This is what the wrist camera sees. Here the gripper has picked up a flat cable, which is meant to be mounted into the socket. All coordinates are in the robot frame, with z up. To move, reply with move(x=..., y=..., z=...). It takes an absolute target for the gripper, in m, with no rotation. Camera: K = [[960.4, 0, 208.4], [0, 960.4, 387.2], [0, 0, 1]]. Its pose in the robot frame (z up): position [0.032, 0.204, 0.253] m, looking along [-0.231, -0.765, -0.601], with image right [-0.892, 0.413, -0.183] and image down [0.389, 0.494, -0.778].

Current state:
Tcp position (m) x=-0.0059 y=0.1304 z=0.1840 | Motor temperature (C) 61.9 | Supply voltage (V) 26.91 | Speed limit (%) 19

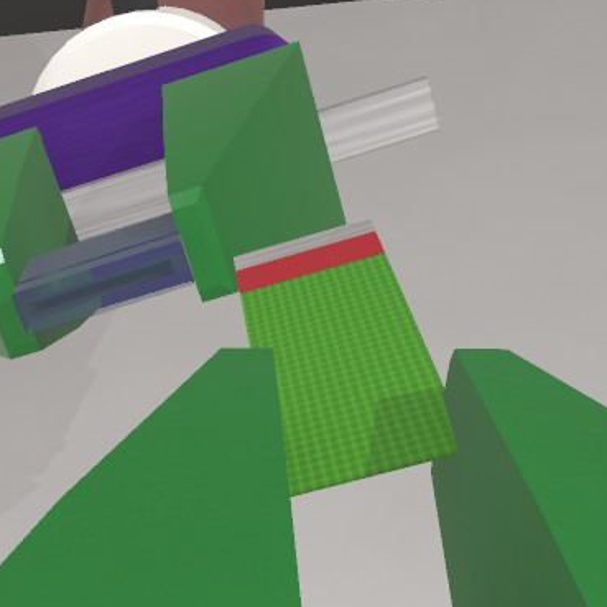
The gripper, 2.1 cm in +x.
move(x=0.0151, y=0.1304, z=0.1840)
